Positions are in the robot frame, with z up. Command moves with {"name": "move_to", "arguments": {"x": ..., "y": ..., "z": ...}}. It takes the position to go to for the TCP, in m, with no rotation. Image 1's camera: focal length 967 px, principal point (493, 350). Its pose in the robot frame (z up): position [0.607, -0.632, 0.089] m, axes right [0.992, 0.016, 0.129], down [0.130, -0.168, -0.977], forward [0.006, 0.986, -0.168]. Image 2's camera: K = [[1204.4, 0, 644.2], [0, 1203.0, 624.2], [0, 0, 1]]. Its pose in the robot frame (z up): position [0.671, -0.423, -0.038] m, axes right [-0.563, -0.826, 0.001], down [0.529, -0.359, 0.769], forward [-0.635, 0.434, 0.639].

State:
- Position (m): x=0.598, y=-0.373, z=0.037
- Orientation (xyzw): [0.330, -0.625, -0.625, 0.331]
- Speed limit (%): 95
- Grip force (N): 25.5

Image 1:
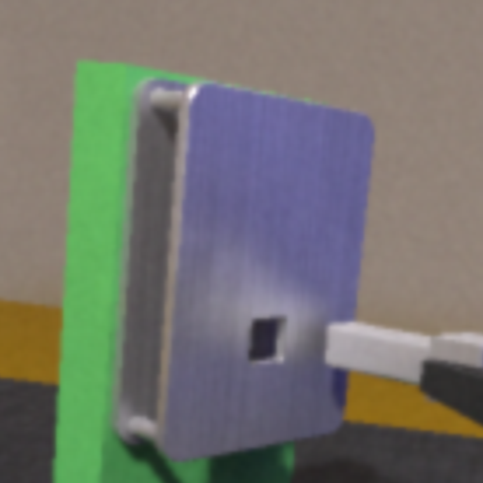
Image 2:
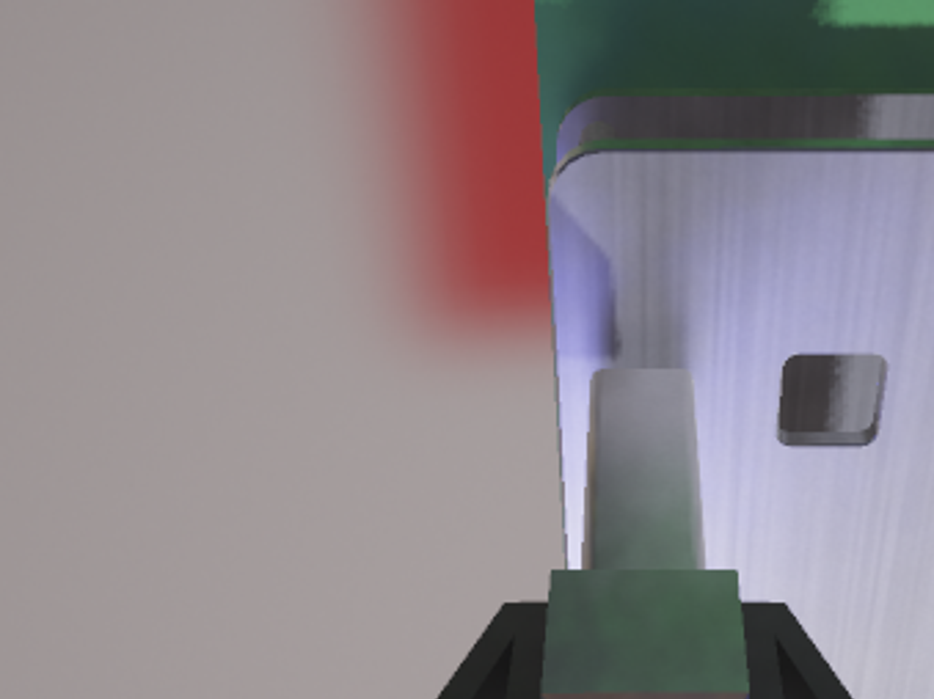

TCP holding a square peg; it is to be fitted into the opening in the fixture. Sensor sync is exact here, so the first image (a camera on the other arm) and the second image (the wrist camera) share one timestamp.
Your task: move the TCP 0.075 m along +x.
{"name": "move_to", "arguments": {"x": 0.673, "y": -0.373, "z": 0.037}}
